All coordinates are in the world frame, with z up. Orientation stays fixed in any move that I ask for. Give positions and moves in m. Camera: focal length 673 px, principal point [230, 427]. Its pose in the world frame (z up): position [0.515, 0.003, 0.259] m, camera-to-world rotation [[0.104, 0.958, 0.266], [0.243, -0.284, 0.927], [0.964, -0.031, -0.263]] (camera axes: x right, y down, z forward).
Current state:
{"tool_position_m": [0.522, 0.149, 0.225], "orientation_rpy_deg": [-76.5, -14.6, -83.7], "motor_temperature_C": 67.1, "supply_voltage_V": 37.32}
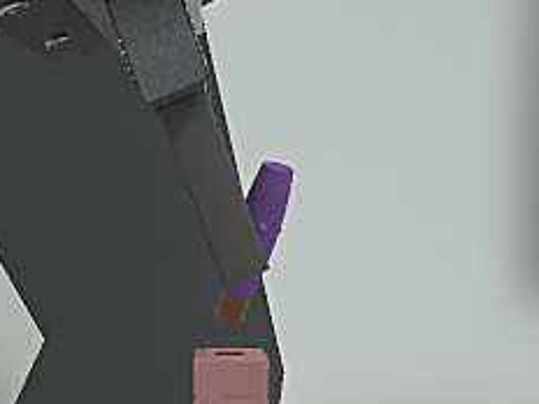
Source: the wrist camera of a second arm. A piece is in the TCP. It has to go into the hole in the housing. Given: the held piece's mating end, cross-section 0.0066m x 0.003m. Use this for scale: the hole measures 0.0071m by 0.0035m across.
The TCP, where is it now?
[0.522, 0.149, 0.225]
